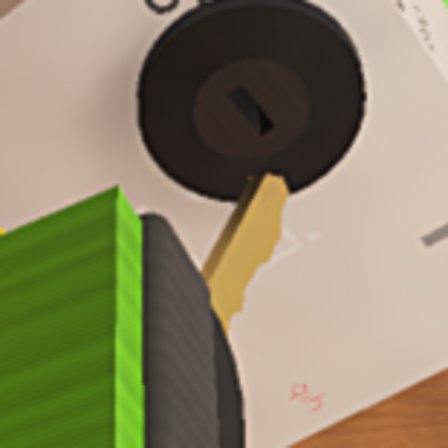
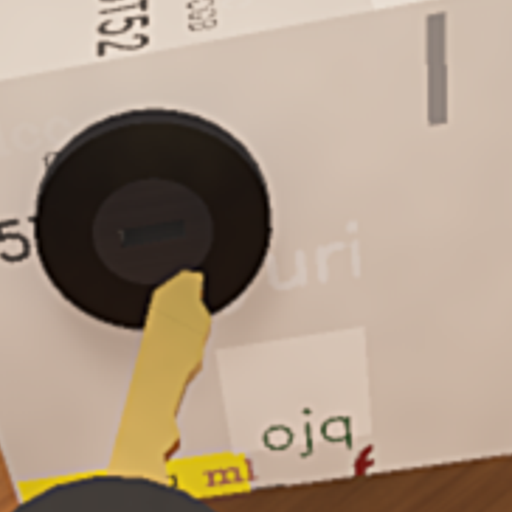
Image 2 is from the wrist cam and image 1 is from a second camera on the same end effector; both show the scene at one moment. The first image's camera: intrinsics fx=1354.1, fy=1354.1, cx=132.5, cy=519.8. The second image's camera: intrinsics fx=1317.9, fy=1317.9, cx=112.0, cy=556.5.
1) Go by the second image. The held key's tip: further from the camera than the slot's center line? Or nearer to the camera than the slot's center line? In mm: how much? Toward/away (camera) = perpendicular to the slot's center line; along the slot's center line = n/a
1 mm nearer

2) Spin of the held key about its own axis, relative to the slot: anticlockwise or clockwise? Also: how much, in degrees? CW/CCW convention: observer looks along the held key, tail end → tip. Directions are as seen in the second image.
11° clockwise

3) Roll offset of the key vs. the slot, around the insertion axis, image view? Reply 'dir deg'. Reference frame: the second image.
cw 11

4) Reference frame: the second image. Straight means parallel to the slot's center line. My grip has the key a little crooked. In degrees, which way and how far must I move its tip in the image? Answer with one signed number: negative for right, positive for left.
14°

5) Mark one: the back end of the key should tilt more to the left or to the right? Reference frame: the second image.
right

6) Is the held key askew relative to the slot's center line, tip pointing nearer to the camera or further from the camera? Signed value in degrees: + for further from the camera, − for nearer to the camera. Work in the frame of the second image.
-15

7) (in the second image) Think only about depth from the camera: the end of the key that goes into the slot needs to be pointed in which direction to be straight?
Away from the camera
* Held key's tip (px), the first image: (277, 187)
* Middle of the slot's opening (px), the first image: (251, 110)
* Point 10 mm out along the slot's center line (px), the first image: (256, 167)
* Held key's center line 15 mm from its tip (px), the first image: (236, 268)
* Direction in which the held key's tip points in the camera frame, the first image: [0.34, -0.68, 0.65]
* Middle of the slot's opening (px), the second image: (152, 233)
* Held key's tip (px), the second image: (192, 278)
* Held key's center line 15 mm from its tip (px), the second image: (162, 402)
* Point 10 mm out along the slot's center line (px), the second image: (155, 288)
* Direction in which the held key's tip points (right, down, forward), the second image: [0.22, -0.86, 0.47]
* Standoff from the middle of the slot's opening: 10 mm
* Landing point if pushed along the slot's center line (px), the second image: (188, 225)
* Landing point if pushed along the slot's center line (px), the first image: (271, 133)

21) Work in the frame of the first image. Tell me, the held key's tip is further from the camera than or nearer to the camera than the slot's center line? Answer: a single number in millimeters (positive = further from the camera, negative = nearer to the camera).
3

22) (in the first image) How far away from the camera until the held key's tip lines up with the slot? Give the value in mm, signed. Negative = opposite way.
-3
